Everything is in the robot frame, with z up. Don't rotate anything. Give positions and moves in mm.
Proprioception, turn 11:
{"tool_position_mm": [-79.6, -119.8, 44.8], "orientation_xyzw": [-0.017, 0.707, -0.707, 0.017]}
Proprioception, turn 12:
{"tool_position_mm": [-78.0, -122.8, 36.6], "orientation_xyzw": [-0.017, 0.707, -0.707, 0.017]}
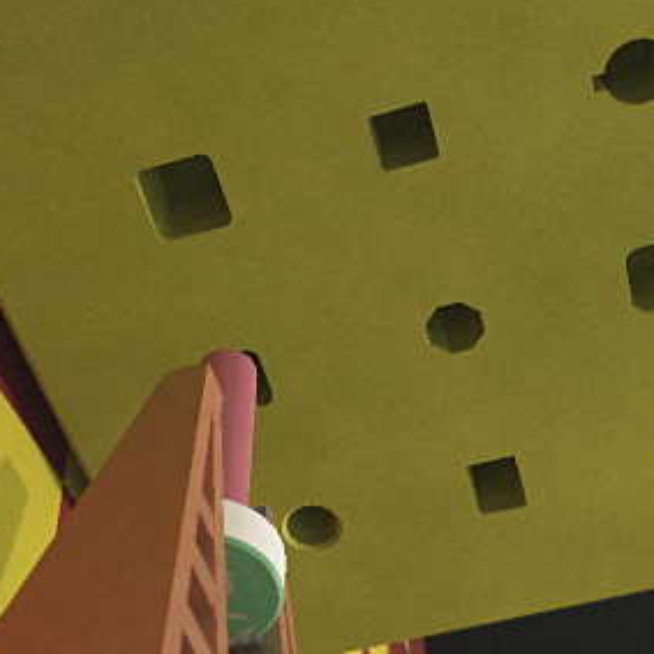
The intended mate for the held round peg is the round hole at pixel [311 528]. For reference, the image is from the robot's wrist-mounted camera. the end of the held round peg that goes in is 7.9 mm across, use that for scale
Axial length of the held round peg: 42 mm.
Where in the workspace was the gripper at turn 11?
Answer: [-79.6, -119.8, 44.8]
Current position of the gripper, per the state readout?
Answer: [-78.0, -122.8, 36.6]
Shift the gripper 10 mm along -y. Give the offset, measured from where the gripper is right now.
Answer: [0.0, -10.0, 0.0]
